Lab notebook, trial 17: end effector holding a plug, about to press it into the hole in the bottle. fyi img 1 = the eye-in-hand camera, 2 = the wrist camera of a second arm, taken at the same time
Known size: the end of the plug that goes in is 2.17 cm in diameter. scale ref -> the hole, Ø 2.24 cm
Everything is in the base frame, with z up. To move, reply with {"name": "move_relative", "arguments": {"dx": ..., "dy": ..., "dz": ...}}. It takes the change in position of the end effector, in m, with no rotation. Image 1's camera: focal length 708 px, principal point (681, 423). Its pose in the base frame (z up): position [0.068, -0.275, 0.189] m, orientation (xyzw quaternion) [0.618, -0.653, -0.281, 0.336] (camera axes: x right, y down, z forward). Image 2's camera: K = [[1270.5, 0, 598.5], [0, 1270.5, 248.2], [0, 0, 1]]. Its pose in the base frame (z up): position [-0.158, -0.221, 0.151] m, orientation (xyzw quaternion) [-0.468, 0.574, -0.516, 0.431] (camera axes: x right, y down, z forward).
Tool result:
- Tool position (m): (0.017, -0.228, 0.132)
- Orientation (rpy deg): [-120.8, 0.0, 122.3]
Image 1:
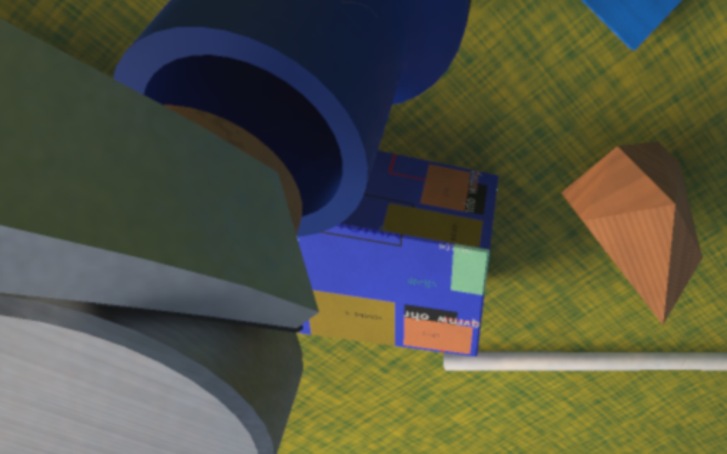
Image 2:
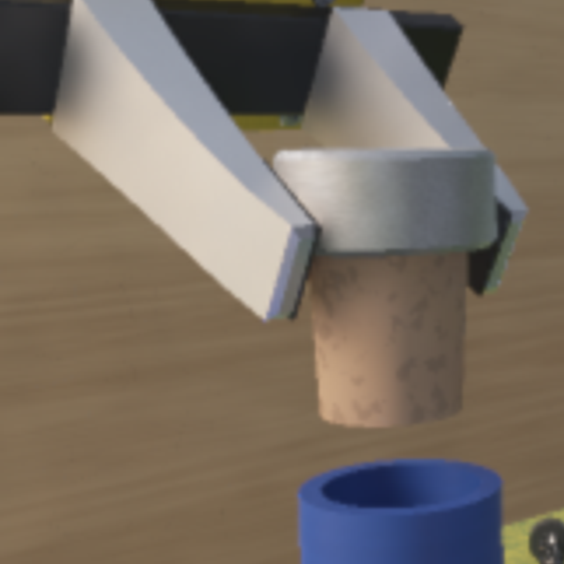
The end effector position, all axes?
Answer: (0.017, -0.228, 0.132)
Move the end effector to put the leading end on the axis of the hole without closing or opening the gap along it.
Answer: {"name": "move_relative", "arguments": {"dx": -0.001, "dy": -0.001, "dz": 0.000}}
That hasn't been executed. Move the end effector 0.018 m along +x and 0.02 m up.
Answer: {"name": "move_relative", "arguments": {"dx": 0.018, "dy": 0.000, "dz": 0.020}}
